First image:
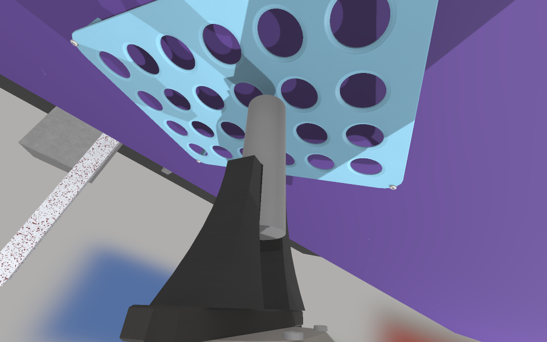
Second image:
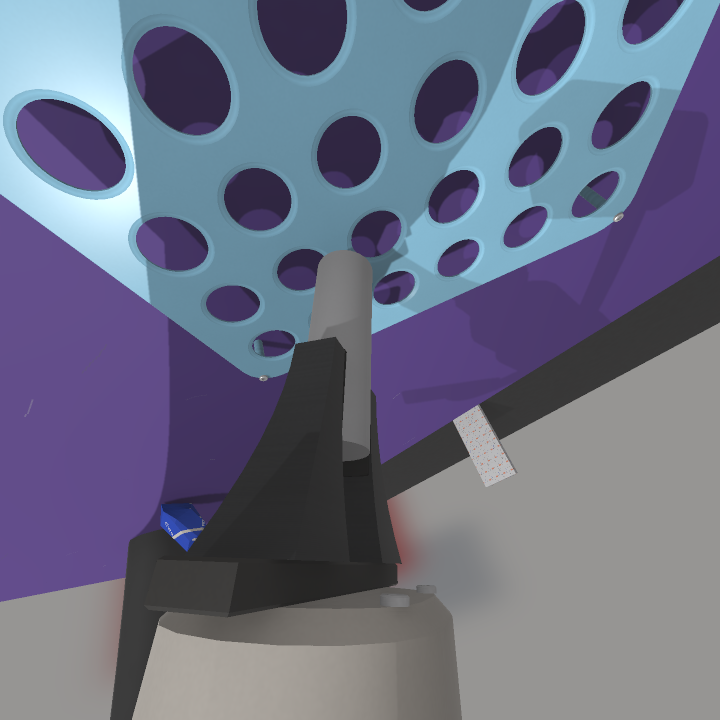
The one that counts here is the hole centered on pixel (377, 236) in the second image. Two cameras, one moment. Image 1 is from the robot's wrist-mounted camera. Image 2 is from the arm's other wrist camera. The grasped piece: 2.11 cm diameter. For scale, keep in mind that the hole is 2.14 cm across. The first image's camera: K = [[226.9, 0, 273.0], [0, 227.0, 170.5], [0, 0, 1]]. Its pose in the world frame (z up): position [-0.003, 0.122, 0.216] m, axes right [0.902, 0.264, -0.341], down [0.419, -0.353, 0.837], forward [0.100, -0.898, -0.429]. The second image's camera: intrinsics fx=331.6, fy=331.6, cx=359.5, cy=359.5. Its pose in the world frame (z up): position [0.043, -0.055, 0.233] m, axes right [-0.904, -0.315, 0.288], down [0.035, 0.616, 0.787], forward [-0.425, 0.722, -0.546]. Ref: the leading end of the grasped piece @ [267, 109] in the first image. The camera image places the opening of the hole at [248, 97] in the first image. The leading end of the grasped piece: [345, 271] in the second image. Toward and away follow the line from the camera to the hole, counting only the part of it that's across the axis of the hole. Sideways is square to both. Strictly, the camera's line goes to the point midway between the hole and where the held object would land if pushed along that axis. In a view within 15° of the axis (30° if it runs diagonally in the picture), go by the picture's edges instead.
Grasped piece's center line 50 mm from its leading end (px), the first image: [262, 189]
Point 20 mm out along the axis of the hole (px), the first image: [235, 122]
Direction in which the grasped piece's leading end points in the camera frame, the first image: [0.03, -0.85, 0.52]
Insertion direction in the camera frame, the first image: [0.34, -0.84, 0.43]
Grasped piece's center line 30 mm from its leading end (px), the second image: [340, 334]
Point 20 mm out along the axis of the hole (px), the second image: [394, 268]
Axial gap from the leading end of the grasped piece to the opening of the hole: 10.3 mm
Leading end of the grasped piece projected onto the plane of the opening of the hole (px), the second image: [338, 255]
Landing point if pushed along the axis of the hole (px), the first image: [273, 97]
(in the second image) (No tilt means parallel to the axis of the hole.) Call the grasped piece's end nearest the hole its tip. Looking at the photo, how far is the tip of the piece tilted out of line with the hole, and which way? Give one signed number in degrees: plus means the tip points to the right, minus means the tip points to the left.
18°
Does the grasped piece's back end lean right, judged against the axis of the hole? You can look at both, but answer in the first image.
Yes
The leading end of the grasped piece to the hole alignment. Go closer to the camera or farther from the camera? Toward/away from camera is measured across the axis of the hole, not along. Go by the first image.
Farther
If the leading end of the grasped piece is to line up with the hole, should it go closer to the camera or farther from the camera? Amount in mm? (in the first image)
Farther, 11.8 mm
